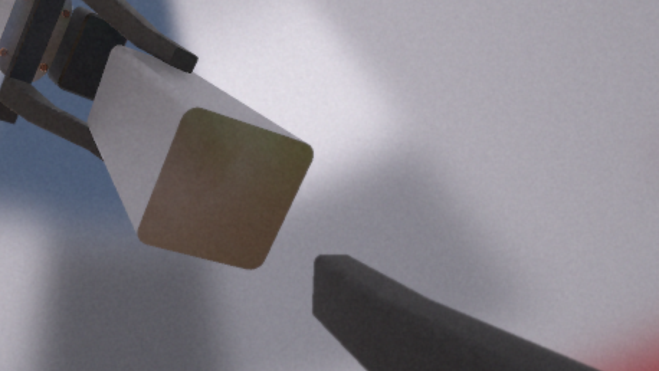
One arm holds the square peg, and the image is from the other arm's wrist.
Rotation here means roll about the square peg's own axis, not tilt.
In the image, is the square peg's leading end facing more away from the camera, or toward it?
Toward
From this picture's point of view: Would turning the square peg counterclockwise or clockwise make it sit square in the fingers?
Clockwise
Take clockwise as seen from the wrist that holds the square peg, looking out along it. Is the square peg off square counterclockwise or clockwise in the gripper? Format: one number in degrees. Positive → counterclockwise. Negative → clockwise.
-5
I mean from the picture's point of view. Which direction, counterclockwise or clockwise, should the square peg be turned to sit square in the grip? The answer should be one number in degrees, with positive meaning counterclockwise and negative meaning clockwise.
-5
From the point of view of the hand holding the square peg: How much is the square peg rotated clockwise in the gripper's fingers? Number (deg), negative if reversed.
5
